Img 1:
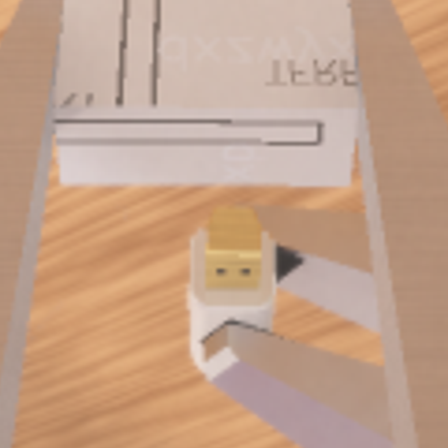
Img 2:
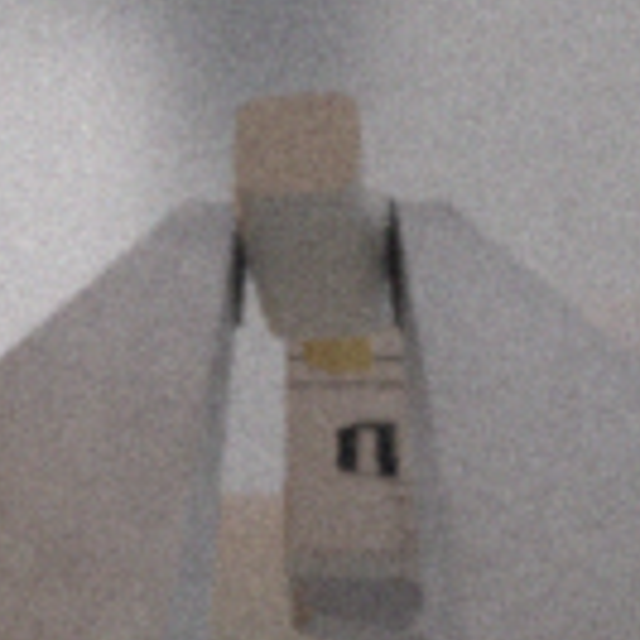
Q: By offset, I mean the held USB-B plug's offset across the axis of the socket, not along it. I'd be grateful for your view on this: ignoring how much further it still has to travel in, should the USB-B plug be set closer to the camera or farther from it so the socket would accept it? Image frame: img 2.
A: farther
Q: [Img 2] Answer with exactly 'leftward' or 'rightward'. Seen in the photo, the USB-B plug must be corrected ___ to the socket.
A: rightward
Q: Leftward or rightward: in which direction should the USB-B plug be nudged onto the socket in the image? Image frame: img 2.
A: Rightward
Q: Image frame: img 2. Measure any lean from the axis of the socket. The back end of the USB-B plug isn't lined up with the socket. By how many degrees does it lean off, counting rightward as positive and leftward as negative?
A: -7°
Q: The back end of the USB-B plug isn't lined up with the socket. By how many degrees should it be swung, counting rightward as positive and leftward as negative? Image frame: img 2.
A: +7°
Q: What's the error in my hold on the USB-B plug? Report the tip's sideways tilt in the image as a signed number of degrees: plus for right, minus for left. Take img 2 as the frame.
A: 7°
